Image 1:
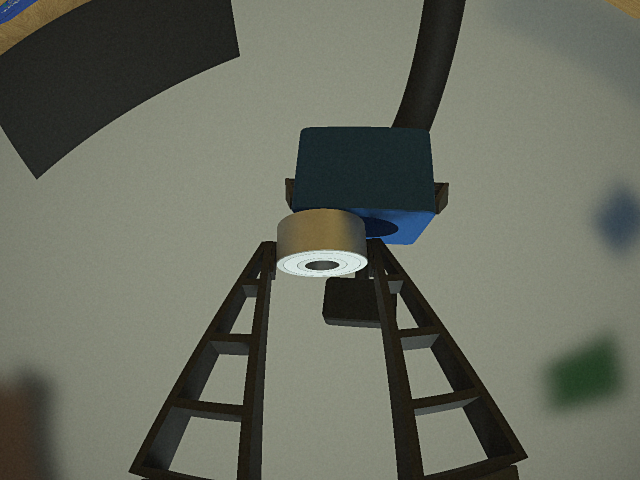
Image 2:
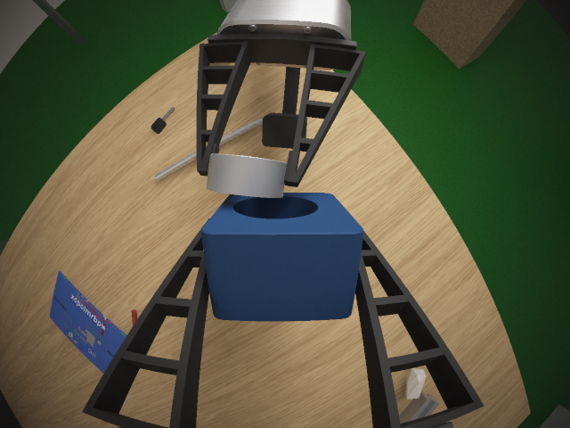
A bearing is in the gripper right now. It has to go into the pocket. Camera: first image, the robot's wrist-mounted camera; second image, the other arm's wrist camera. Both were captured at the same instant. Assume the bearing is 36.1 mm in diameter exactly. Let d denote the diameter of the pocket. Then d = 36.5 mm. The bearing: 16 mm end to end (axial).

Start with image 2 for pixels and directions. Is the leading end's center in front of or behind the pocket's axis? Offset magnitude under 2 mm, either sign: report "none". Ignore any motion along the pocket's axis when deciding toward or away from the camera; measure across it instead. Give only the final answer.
Behind
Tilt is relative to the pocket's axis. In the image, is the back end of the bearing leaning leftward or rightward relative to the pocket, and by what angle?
Rightward, 7.9°
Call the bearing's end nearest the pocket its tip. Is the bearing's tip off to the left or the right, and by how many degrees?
The left, 7.9°
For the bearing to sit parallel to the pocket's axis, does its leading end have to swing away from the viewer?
Yes
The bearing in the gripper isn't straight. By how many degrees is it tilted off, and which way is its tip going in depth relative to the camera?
8.1°, tip toward the camera
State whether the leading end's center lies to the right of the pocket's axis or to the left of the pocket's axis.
Left
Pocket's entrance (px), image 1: [357, 228]
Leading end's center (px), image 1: [321, 229]
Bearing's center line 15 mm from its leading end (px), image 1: [322, 263]
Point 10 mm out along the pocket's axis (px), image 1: [356, 250]
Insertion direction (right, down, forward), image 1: [0.07, -0.98, 0.21]
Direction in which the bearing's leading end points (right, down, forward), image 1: [-0.03, -0.93, 0.37]
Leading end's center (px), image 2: [244, 192]
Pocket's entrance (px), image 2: [275, 205]
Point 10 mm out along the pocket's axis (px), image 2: [275, 182]
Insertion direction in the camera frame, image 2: [-0.01, 0.96, 0.29]
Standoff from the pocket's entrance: 4 mm
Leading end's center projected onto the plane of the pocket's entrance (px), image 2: [244, 199]
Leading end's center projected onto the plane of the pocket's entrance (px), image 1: [321, 220]
